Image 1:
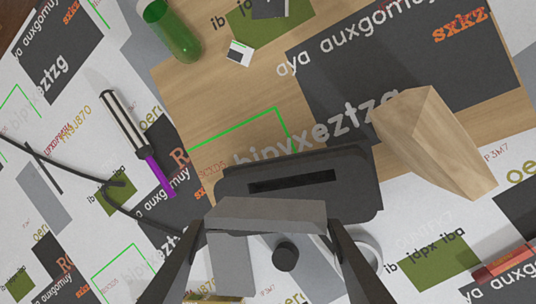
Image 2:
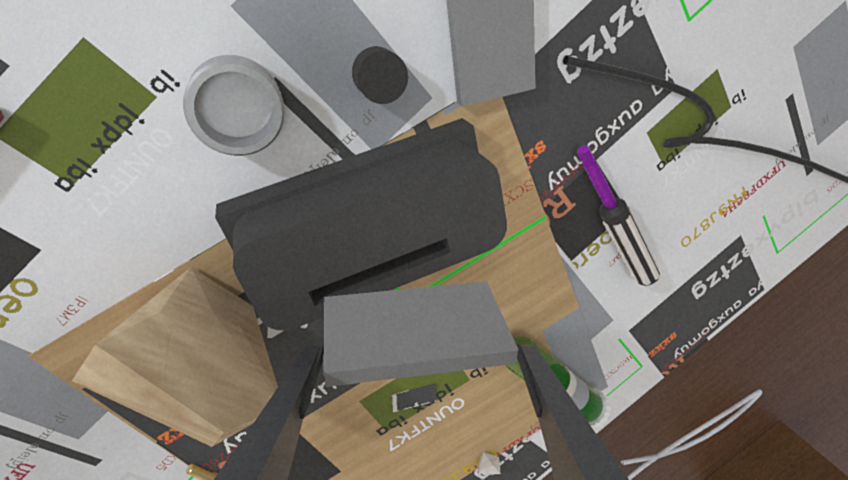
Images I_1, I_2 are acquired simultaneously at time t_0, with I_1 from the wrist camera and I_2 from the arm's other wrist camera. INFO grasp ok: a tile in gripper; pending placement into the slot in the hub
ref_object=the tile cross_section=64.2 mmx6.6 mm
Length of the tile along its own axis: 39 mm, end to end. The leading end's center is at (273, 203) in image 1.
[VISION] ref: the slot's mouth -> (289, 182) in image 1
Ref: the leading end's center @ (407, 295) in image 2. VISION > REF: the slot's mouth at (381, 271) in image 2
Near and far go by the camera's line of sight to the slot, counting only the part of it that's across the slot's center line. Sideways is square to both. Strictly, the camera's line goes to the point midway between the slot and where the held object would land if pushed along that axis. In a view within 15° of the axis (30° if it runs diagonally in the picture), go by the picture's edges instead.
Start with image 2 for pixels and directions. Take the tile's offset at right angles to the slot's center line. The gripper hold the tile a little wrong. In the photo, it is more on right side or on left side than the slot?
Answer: Right side
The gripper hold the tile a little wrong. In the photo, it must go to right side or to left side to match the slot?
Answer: Left side
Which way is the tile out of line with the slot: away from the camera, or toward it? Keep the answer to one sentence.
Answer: It is out of line toward the camera.
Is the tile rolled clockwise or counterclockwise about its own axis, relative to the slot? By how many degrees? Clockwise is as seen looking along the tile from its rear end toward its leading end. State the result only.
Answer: Clockwise, 13.4°
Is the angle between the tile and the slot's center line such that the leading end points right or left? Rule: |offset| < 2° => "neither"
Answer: Right
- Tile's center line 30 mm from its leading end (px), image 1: (266, 219)
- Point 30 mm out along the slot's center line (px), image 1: (278, 194)
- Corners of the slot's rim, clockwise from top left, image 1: (246, 183), (334, 168), (336, 180), (249, 194)
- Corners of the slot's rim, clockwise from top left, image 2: (307, 292), (446, 237), (450, 252), (314, 306)
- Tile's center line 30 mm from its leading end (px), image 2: (419, 348)
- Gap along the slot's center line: 2.96 cm
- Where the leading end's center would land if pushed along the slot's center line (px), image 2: (388, 258)
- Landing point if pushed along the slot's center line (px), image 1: (285, 190)
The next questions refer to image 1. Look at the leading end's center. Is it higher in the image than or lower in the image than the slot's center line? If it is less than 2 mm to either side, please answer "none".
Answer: Lower
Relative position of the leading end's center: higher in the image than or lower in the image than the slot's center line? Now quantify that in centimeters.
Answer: Lower, 0.63 cm
